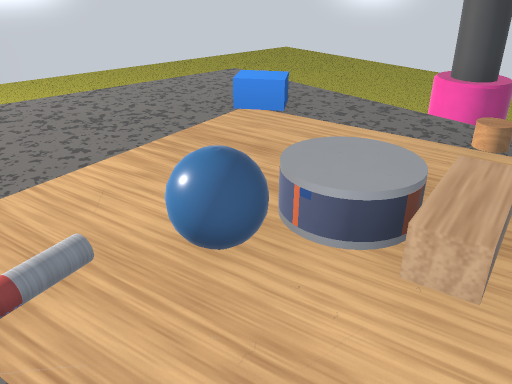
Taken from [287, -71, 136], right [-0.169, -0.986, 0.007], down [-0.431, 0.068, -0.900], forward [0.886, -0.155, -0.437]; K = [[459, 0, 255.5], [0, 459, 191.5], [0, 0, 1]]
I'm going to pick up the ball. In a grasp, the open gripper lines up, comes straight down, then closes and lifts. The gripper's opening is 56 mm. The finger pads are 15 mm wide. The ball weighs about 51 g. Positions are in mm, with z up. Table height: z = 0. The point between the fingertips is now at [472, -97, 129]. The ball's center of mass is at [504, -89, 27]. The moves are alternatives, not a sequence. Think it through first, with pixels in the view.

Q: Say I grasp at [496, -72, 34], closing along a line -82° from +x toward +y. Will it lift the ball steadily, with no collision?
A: Open fingertips: [128, 202] and [239, 188]
Their height above the table: 34 mm
Way in: a finger hits the ball at [236, 150].
Answer: No.

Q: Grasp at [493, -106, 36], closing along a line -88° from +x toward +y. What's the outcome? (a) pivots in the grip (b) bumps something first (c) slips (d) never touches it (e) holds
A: Open fingertips: [198, 193] and [308, 184]
Their height above the table: 36 mm
Way in: a finger hits the ball at [195, 160].
Answer: b
